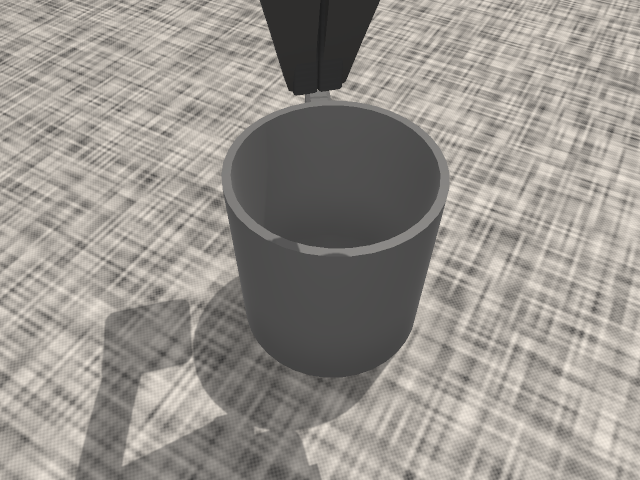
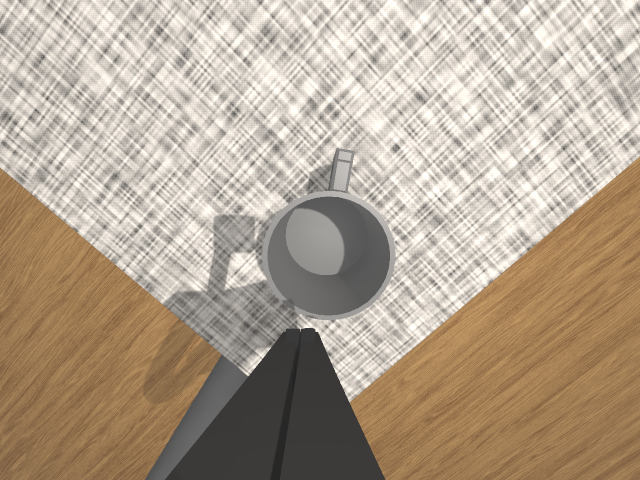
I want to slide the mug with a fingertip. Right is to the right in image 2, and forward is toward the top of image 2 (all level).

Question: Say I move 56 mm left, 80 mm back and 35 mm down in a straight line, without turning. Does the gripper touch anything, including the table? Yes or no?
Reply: No
